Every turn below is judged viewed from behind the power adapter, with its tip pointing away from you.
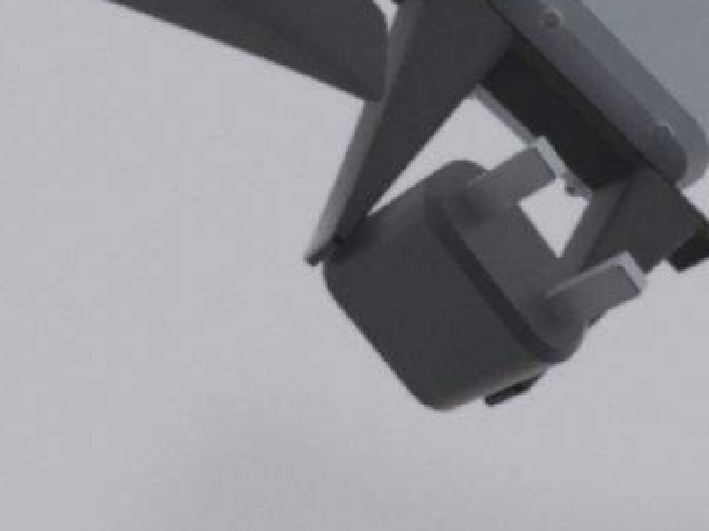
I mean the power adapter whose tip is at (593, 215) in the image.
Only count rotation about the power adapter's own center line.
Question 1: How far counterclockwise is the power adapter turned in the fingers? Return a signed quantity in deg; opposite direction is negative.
+12
